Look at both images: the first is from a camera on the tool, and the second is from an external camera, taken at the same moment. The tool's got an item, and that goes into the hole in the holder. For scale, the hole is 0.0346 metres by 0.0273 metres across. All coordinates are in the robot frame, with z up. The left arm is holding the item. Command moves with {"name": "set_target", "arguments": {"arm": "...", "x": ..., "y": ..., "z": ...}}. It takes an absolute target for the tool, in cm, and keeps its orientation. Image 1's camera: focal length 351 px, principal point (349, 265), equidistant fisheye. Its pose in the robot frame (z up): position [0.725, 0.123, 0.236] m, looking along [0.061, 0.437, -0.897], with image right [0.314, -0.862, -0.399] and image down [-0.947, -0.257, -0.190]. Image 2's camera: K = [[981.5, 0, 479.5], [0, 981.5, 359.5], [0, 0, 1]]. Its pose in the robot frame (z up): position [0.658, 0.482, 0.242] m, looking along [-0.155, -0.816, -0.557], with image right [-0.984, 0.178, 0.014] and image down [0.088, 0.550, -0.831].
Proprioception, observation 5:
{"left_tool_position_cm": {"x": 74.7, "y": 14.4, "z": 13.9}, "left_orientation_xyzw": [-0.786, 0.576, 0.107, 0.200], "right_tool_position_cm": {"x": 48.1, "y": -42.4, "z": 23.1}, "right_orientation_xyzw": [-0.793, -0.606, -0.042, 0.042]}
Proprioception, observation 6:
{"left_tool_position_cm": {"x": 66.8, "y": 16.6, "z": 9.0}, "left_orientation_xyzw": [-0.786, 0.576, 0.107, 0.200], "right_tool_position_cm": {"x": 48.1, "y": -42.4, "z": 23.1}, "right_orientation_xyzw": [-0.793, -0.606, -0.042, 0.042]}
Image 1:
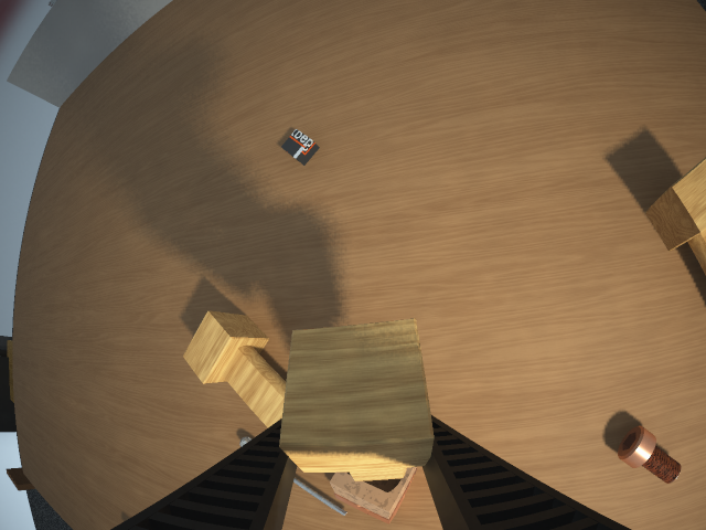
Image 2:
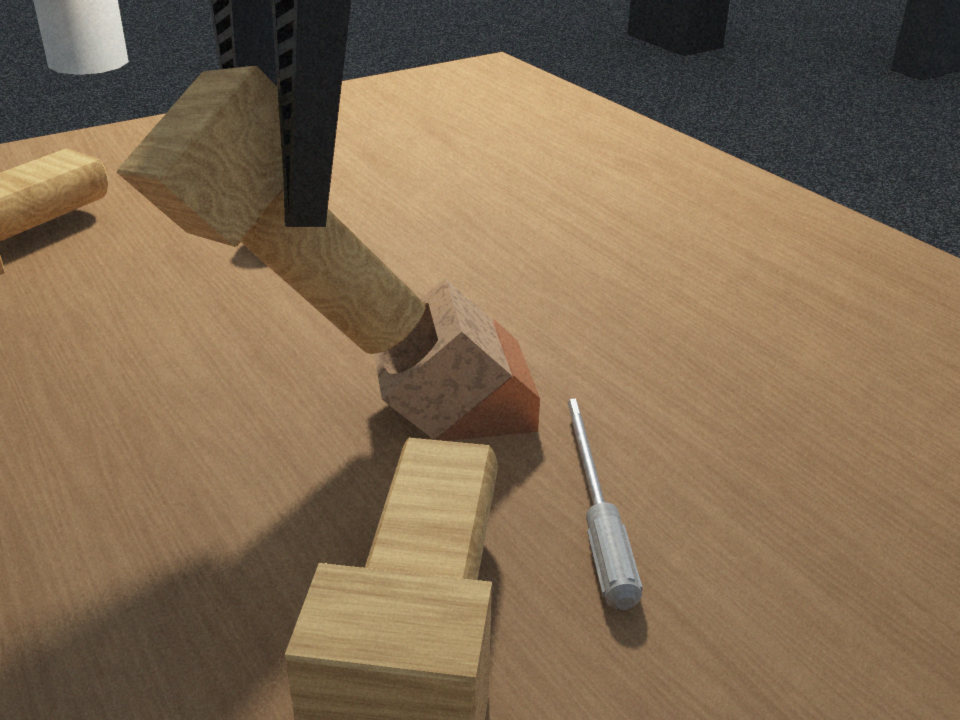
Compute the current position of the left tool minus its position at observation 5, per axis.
{"x": -7.9, "y": 2.2, "z": -4.9}
